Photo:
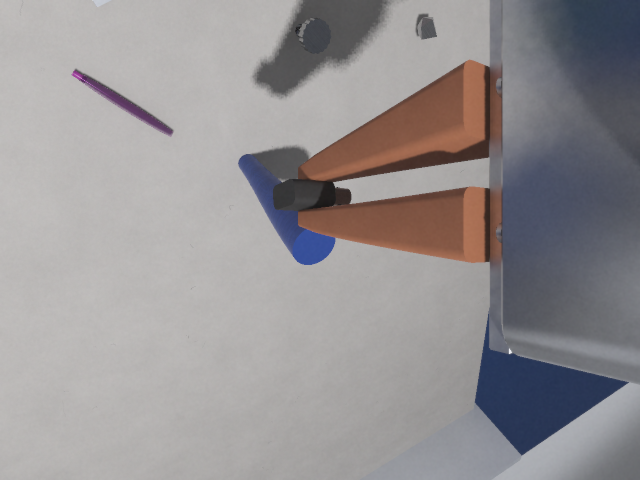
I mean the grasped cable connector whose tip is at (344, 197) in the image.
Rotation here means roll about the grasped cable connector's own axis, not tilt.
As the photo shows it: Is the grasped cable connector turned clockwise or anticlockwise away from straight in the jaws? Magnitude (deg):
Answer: 6° anticlockwise
